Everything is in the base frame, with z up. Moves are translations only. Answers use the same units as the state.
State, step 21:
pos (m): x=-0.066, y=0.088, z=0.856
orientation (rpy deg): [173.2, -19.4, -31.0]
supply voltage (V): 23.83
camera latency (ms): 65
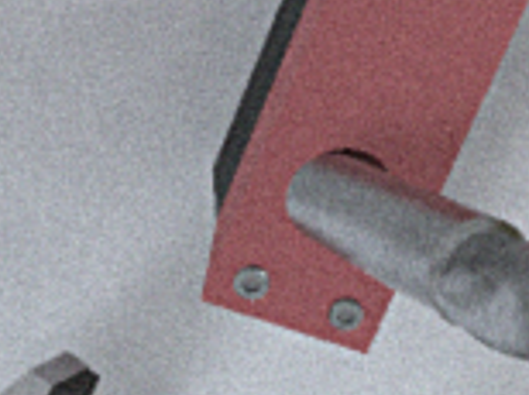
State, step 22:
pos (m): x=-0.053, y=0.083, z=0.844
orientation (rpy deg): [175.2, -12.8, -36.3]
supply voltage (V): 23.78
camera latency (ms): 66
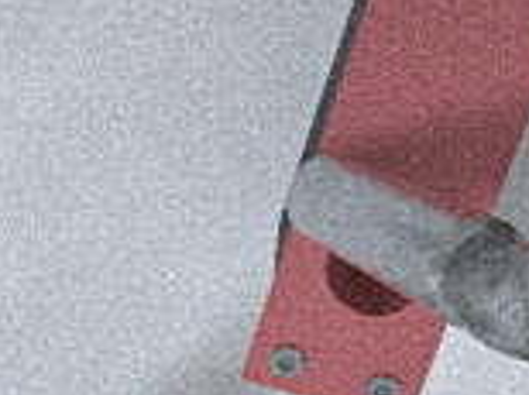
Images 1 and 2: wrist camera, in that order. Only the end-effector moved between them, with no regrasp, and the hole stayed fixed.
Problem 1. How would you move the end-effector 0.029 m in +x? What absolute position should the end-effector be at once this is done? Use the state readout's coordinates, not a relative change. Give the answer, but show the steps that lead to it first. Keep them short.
Now at x=-0.053, y=0.083, z=0.844
Move by x=0.029, y=0.000, z=0.000
x: -0.053 + 0.029 = -0.024
y: 0.083 + 0.000 = 0.083
z: 0.844 + 0.000 = 0.844
So: x=-0.024, y=0.083, z=0.844
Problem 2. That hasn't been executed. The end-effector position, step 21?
x=-0.066, y=0.088, z=0.856
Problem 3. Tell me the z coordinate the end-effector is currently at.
0.844
